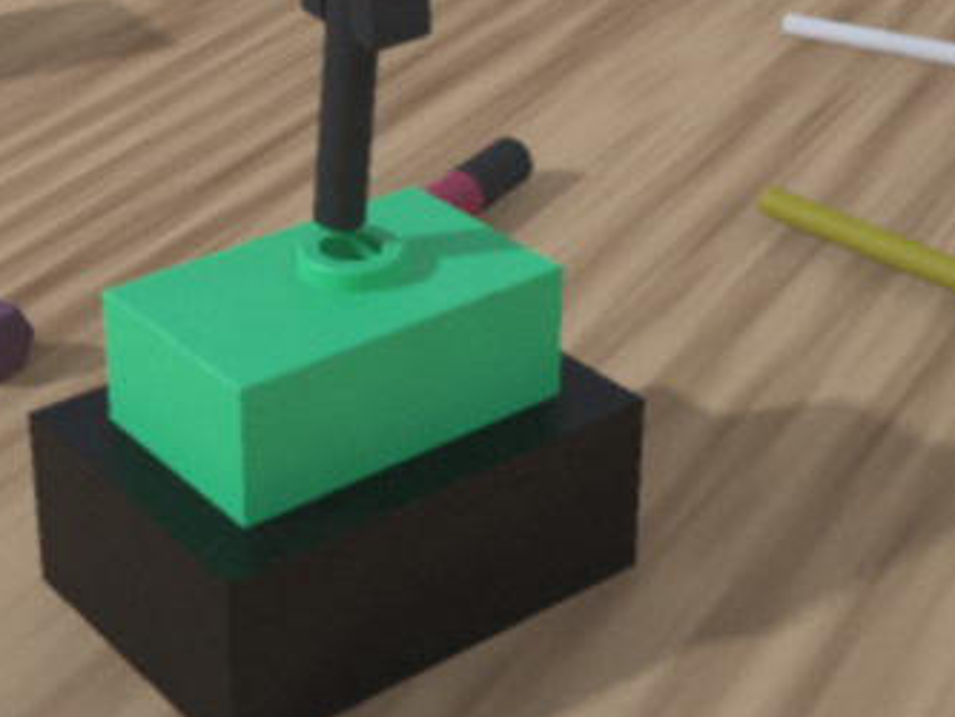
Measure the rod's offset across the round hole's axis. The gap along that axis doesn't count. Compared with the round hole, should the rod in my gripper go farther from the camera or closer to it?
It should go closer to the camera.
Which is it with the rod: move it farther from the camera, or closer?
Move it closer to the camera, 3.1 mm.
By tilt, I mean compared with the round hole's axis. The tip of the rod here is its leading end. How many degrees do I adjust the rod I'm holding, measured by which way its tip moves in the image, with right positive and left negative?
4.4°
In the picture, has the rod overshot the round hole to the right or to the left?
It has overshot to the left.
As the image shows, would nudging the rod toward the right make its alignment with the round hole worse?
No
